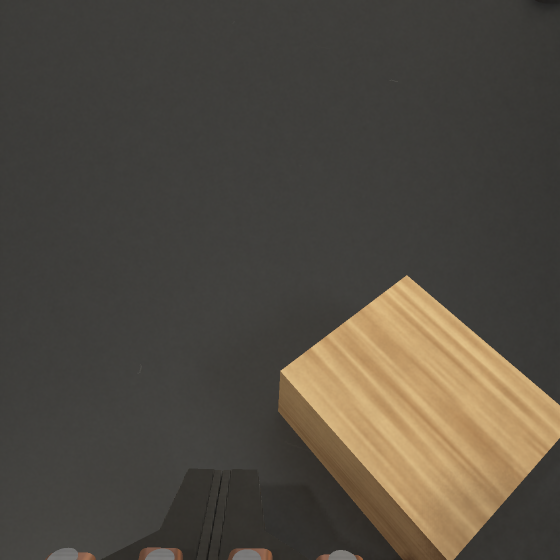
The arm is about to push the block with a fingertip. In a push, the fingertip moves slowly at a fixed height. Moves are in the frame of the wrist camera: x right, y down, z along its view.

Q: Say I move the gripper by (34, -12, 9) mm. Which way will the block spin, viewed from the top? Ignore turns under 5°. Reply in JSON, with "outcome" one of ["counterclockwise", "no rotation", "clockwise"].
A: {"outcome": "no rotation"}

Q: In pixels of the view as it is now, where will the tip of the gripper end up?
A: (372, 425)

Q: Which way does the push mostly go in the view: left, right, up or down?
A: right

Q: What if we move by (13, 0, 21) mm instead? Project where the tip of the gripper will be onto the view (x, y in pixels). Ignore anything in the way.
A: (282, 458)
